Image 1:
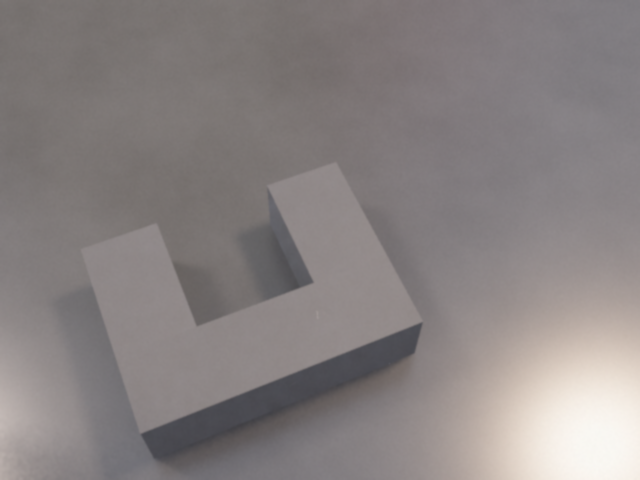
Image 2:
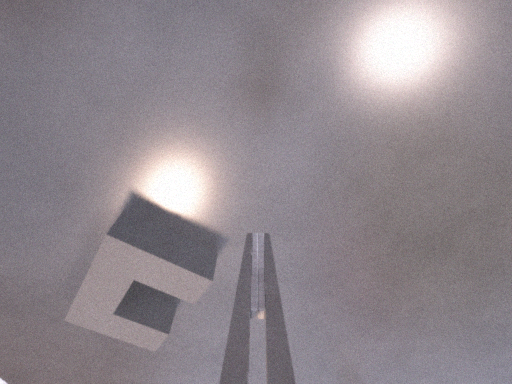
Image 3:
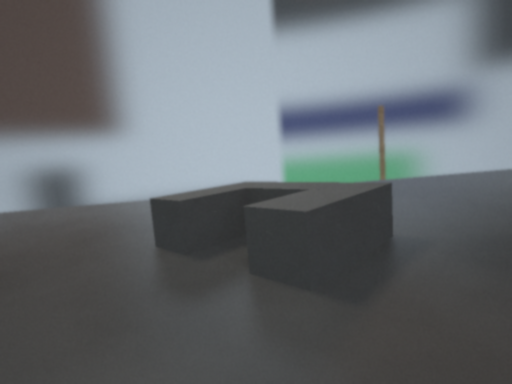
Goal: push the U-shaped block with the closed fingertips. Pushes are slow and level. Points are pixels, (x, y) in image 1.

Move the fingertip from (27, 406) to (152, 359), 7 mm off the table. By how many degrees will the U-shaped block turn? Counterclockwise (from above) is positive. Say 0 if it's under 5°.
0
